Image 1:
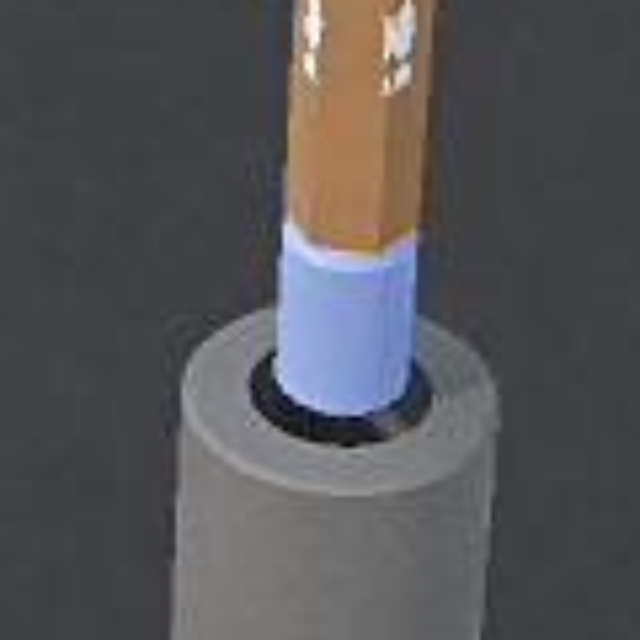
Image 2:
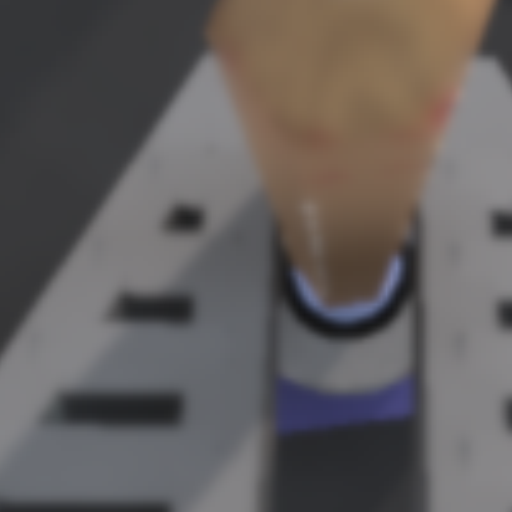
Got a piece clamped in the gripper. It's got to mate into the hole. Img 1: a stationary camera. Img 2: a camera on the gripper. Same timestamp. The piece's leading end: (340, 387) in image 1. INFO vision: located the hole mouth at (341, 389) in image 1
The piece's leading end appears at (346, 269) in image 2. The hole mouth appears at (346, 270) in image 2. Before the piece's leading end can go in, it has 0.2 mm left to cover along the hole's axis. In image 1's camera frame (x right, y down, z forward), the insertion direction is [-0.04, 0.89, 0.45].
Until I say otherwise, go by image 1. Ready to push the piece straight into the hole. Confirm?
Yes. It's lined up and straight, so guide it straight in.

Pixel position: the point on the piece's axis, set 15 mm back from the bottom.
(354, 163)

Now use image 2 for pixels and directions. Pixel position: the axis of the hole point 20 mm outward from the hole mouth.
(346, 250)

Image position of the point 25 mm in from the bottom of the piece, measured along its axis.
(346, 243)

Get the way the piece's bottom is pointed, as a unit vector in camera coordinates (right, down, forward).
[-0.01, 0.30, 0.96]

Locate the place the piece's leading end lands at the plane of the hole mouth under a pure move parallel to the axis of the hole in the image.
(346, 269)

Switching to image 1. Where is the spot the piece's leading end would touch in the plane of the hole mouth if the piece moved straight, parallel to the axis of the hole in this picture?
(340, 389)
